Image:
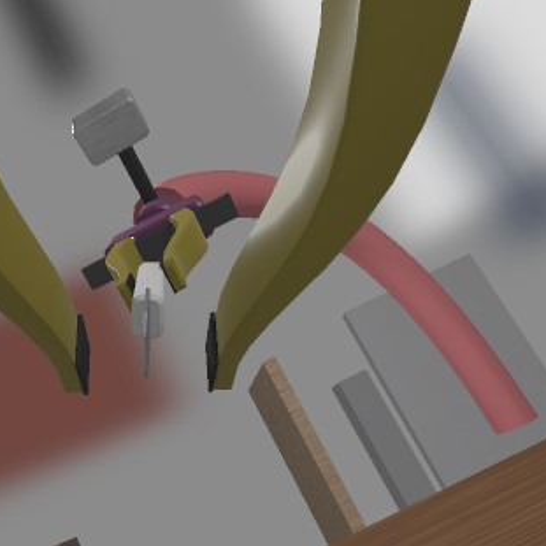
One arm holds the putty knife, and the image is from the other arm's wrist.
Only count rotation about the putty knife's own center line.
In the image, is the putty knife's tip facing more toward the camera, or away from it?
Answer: Toward
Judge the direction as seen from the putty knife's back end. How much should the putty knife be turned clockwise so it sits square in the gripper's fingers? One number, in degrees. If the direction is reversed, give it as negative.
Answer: 27.4
